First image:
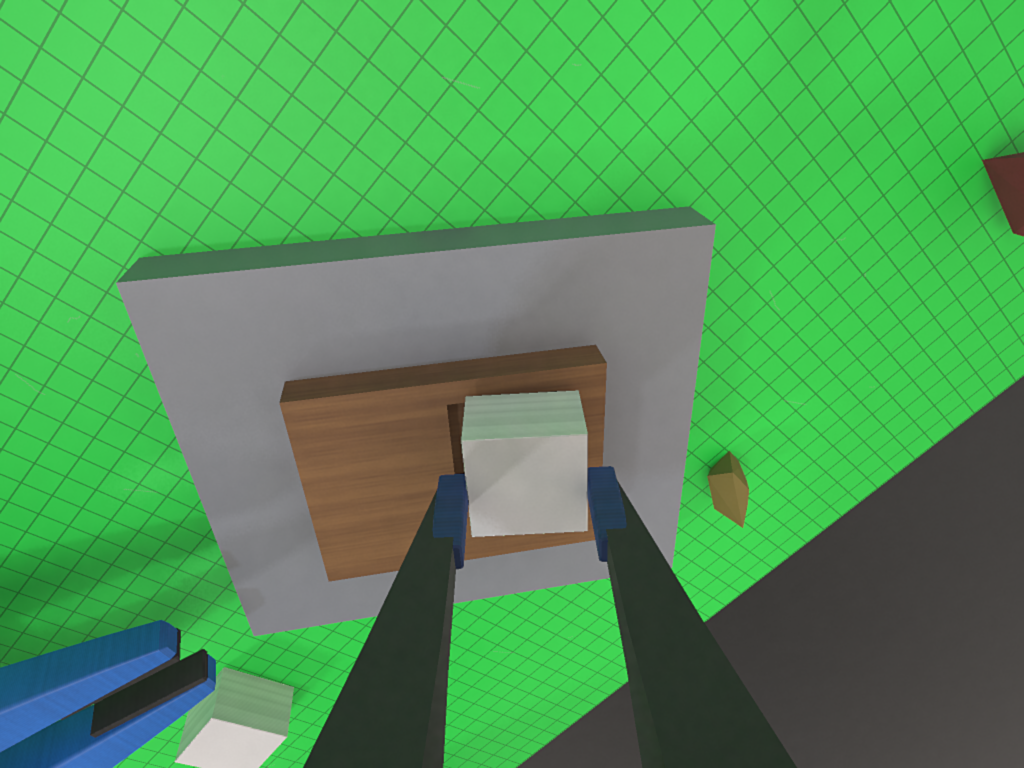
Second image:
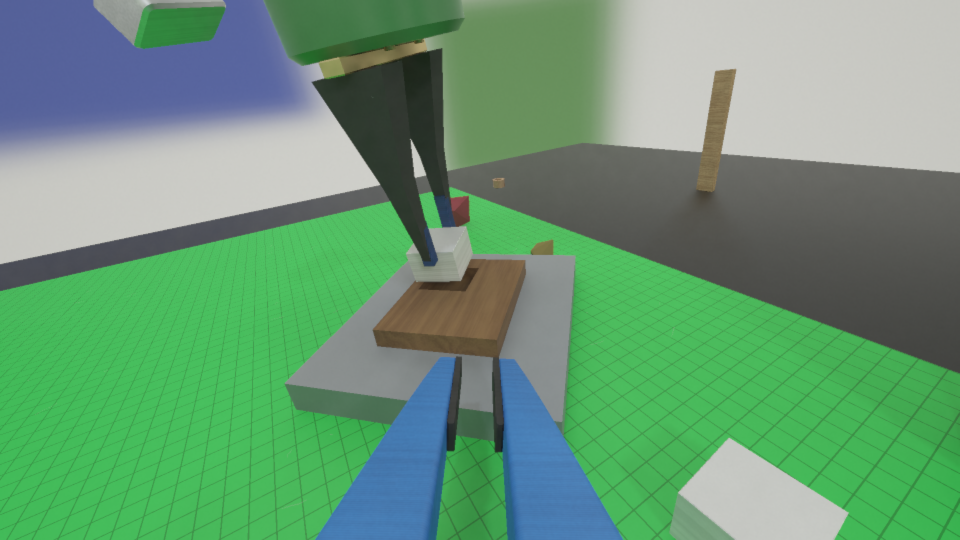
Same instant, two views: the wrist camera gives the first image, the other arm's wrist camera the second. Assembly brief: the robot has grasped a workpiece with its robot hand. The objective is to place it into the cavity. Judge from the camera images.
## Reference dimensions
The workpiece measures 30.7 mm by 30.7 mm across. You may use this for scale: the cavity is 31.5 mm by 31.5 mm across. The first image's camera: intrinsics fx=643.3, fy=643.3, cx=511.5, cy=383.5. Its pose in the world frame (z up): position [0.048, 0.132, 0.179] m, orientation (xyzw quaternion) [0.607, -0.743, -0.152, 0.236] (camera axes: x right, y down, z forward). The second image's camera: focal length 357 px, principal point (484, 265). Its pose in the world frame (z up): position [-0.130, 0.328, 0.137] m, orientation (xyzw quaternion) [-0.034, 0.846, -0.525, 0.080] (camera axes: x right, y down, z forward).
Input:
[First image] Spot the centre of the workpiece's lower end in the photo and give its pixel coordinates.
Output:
(524, 440)
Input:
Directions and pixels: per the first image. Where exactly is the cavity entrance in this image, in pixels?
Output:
(505, 442)
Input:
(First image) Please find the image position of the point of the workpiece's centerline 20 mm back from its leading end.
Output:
(526, 483)
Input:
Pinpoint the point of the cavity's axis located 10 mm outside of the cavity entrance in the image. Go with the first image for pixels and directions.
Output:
(510, 463)
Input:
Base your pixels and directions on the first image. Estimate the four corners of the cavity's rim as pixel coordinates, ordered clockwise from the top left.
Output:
(446, 404), (557, 390), (558, 477), (456, 491)
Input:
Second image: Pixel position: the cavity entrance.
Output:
(449, 278)
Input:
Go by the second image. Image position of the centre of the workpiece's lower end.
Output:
(445, 267)
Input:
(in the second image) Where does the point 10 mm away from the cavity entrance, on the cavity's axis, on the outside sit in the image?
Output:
(447, 264)
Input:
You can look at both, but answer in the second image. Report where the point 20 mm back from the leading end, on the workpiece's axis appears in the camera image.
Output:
(437, 242)
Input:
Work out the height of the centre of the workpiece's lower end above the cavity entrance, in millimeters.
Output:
5.3 mm
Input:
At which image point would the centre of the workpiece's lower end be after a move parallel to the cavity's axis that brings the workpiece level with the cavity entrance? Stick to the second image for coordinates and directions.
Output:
(446, 274)
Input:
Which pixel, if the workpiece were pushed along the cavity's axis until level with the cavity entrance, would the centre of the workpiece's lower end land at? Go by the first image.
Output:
(521, 429)
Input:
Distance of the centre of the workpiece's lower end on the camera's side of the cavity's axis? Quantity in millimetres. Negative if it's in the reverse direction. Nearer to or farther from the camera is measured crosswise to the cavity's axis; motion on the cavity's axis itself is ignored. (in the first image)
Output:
3.0
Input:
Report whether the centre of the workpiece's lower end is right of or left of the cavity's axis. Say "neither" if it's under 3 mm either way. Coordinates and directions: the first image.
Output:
Right
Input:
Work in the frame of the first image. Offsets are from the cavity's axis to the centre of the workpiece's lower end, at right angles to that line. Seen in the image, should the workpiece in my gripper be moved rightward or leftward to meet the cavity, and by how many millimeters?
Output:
Leftward, 5.5 mm
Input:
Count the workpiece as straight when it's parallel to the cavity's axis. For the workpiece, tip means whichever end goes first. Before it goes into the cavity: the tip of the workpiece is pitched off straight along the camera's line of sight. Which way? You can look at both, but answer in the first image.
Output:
Away from the lens
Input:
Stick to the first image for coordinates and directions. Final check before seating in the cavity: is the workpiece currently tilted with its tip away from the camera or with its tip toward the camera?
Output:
It is tilted with its tip 5° away from the camera.
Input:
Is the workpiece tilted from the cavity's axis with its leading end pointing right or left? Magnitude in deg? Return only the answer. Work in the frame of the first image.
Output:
Right, 8 deg
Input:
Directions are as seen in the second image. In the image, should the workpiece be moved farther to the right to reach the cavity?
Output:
Yes
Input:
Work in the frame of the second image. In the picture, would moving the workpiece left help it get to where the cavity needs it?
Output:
No
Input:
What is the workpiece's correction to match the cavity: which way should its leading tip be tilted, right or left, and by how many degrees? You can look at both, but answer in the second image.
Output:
Left, 6 degrees
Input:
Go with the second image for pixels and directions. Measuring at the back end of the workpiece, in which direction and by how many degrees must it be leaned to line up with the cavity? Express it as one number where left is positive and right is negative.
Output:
-6°
